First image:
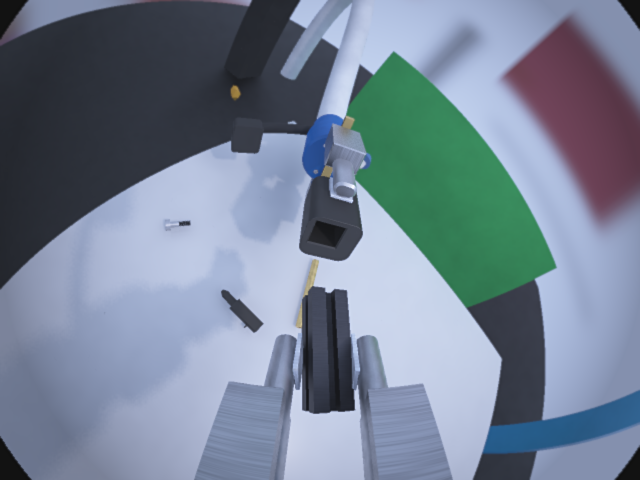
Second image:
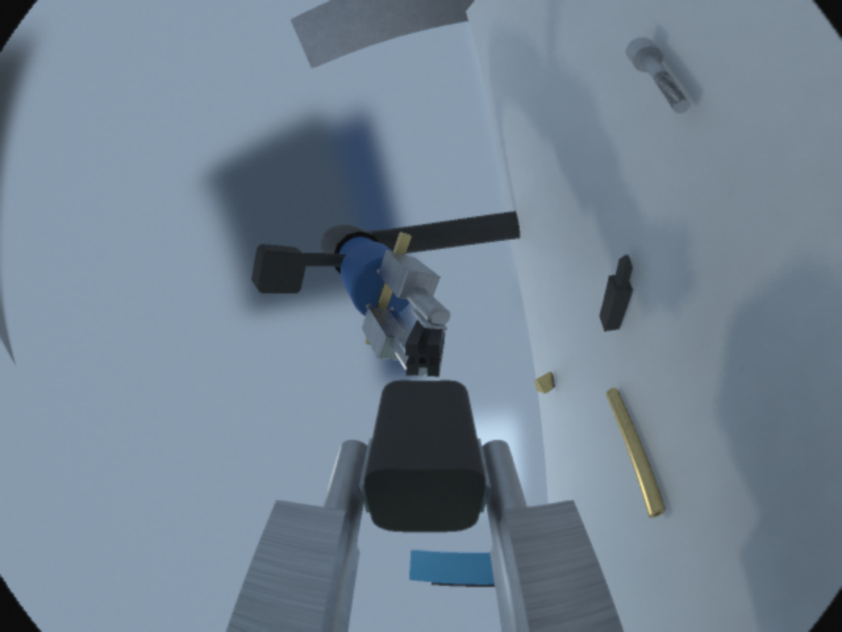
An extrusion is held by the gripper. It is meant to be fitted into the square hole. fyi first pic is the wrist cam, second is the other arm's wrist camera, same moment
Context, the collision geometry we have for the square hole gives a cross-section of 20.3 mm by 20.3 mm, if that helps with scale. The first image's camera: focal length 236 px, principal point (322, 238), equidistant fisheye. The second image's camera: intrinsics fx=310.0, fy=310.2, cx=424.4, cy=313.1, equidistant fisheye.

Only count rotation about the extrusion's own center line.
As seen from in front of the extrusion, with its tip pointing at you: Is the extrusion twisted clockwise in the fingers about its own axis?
No

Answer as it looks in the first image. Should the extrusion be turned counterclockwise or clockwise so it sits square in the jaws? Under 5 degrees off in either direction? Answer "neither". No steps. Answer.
Counterclockwise

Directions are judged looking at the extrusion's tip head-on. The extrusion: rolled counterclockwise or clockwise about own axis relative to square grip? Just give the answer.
Counterclockwise
